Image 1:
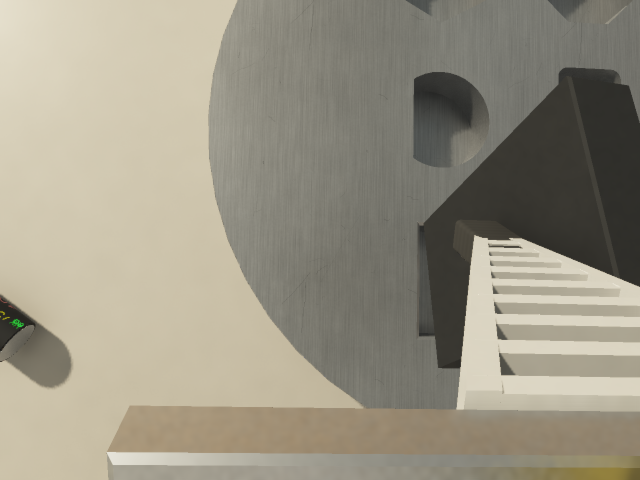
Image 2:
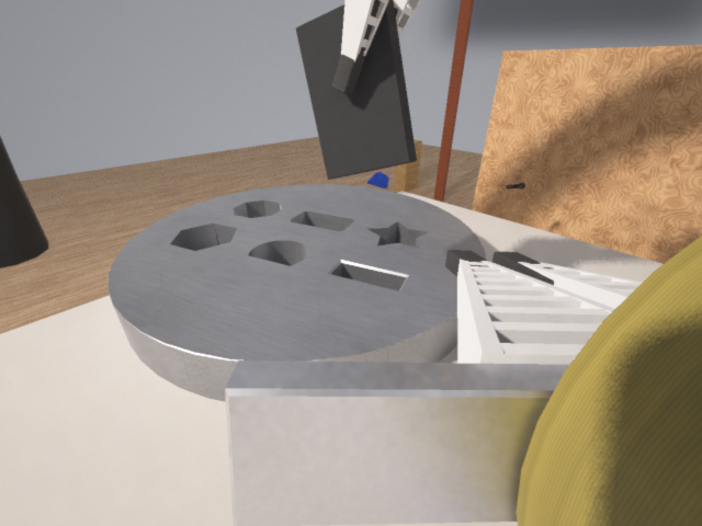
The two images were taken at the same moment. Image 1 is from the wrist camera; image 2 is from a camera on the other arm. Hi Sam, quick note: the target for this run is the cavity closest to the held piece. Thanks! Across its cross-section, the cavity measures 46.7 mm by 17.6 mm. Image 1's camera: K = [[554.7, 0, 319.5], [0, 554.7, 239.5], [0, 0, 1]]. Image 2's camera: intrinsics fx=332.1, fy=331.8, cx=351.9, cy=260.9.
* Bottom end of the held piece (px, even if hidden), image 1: [451, 293]
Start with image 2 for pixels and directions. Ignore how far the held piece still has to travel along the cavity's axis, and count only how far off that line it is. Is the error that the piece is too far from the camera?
No
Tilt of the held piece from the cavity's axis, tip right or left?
Right
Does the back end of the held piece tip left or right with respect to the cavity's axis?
Left
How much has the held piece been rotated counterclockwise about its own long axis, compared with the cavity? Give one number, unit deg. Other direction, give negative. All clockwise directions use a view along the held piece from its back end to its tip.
0
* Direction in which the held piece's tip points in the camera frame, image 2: [0.20, 0.95, 0.24]
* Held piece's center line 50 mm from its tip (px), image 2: [351, 60]
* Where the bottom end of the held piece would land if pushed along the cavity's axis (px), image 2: [366, 290]
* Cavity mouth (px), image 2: [368, 274]
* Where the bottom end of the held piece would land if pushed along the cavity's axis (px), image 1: [399, 294]
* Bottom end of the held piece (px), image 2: [371, 170]
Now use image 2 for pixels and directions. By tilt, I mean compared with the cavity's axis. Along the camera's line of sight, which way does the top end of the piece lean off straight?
Away from the camera
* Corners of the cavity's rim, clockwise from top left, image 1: [420, 224], [461, 226], [461, 337], [419, 336]
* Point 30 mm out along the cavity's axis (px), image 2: [369, 232]
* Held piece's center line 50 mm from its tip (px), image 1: [558, 222]
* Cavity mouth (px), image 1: [440, 280]
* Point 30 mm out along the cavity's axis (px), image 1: [463, 278]
